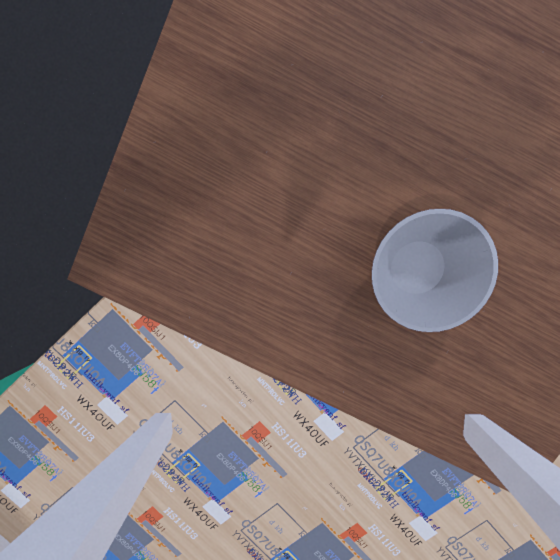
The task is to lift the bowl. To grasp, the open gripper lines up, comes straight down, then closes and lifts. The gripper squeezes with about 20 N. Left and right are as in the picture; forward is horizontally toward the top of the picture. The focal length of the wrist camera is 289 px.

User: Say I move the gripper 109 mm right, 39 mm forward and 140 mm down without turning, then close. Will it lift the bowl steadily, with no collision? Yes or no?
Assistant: Yes

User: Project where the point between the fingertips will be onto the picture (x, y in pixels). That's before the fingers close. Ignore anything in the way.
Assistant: (433, 272)
